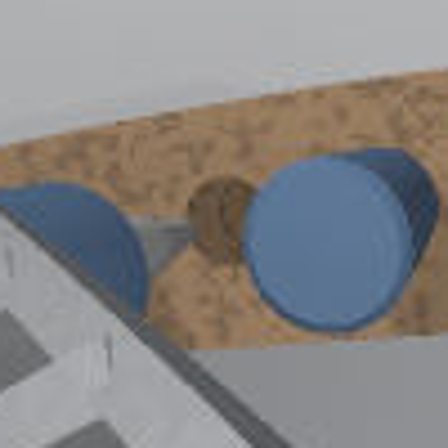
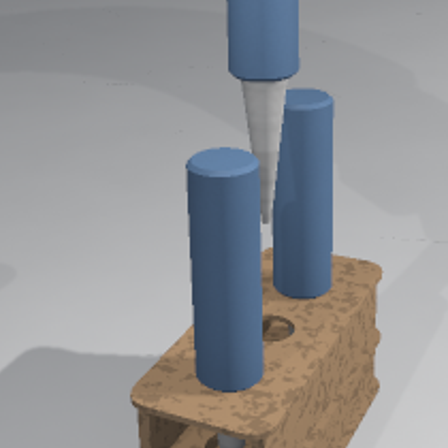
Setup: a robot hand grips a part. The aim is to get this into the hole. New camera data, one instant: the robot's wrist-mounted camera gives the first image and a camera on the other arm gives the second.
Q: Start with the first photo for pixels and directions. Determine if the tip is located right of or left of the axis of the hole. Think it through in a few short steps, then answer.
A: Tip at (190, 230), hole at (228, 222)
Gap along the axis ≈ 30.9 mm
Pushed straight in, it lands at (251, 209)
Its miss has a component of 21.5 px right
Scale that way ≈ 6.73 px/mm
Offset = 21.5 / 6.73 = 3.2 mm
Final answer: right

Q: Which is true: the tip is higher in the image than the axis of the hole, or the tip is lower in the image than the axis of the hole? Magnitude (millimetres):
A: 2.4 mm higher

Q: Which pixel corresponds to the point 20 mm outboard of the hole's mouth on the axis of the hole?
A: (189, 236)

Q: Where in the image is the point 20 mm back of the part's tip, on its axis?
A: (131, 251)

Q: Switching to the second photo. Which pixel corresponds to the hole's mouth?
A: (268, 328)

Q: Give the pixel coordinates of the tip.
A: (266, 222)

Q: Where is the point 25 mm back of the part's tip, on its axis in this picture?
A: (264, 121)

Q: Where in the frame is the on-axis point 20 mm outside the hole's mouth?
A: (267, 256)

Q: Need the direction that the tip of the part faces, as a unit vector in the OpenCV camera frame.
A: [0.05, 0.94, 0.35]

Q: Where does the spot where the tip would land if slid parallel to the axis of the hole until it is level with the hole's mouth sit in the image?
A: (268, 336)

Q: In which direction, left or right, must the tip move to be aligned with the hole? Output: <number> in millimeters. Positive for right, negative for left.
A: 0.1
